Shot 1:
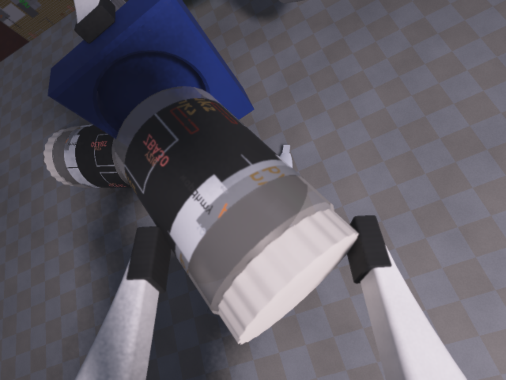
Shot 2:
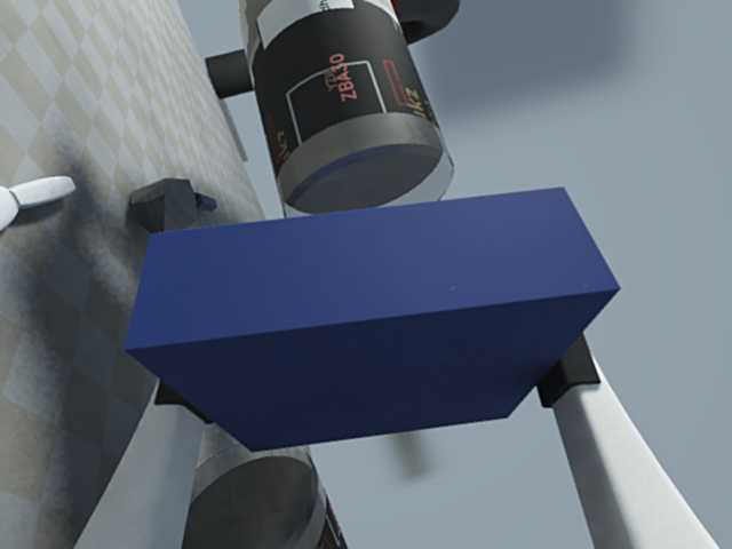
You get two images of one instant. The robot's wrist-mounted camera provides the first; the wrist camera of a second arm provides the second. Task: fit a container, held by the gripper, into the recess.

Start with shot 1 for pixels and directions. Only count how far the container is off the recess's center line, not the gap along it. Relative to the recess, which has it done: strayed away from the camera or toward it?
toward
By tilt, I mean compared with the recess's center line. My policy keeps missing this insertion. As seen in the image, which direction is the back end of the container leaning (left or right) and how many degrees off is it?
Right, 19 degrees
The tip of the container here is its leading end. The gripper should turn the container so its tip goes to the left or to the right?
So the tip goes to the right.
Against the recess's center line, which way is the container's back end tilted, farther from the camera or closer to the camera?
Closer
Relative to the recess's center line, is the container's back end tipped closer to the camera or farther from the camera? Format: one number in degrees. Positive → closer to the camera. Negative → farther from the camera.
2
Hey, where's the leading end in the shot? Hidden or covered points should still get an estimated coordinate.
[173, 139]
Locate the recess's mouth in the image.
[156, 105]
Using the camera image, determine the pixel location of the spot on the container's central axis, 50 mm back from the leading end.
[226, 201]
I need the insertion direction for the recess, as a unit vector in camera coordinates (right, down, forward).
[-0.32, -0.77, 0.55]
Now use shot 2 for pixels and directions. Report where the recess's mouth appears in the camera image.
[381, 306]
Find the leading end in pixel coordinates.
[371, 204]
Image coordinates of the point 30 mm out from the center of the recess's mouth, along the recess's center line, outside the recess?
[370, 234]
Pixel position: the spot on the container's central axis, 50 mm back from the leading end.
[337, 92]
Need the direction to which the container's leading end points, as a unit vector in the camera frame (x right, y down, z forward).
[0.27, 0.92, -0.29]
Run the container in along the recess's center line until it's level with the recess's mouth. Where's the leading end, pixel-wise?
[387, 294]
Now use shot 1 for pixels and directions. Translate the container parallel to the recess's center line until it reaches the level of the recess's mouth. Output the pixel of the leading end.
[162, 97]
